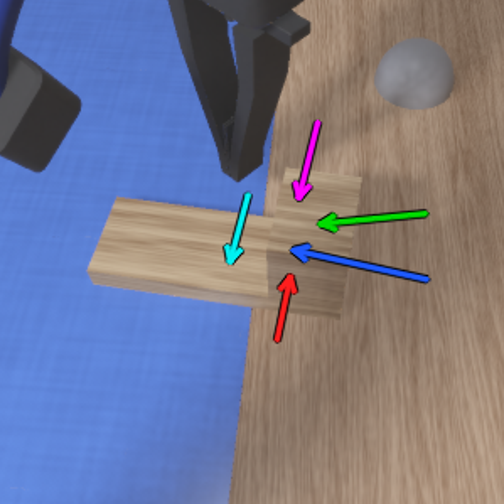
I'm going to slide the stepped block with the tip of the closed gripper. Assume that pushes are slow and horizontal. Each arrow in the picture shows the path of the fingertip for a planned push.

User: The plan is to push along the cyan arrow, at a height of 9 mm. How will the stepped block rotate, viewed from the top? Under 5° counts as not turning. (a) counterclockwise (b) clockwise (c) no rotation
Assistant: a

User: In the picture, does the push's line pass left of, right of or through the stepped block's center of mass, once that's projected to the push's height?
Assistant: Left of it

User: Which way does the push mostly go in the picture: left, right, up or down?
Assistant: down
